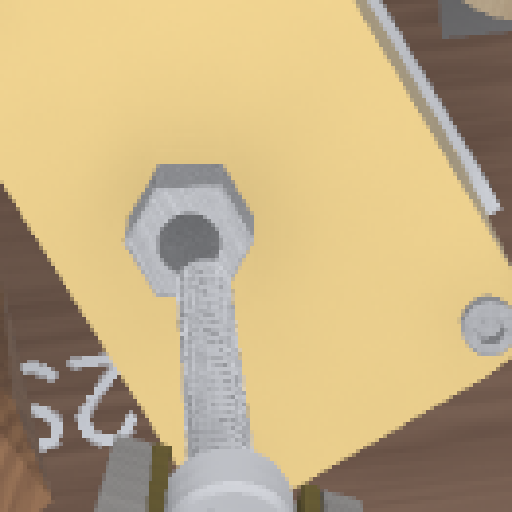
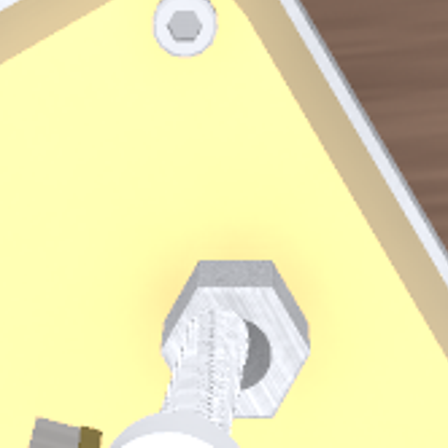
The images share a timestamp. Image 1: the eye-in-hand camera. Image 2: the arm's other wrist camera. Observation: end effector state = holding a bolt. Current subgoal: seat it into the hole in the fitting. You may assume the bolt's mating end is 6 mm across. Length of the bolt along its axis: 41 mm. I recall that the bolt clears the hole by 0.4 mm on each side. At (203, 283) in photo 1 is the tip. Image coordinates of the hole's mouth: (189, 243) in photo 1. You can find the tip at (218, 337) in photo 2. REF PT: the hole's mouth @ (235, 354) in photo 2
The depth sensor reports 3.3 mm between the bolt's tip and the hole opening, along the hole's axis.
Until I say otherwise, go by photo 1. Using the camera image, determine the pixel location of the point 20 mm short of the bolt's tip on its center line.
(213, 394)

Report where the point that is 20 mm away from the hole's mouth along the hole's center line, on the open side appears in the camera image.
(183, 327)

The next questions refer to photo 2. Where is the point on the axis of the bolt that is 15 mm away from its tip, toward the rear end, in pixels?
(203, 392)

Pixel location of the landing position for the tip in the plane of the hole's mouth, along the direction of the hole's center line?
(218, 322)

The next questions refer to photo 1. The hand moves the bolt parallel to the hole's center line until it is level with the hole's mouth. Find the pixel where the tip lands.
(203, 270)

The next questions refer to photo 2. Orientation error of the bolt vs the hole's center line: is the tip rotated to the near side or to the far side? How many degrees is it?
6° to the far side

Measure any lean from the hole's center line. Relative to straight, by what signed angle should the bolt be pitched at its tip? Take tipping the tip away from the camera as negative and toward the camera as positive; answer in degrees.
+6°

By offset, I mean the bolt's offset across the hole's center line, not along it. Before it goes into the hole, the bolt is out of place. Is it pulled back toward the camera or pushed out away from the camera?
Pulled back

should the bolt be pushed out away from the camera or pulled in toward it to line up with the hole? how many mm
pushed out away from the camera, 3.0 mm

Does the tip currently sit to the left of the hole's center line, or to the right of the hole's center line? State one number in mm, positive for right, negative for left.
-1.7

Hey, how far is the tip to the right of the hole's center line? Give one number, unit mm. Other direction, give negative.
-1.7

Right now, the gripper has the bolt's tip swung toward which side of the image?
Right

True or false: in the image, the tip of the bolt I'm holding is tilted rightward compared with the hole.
True

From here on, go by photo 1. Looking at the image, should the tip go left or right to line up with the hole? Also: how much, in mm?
1.7 mm left

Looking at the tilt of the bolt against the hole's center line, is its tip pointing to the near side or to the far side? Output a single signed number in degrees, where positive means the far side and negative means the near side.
-5
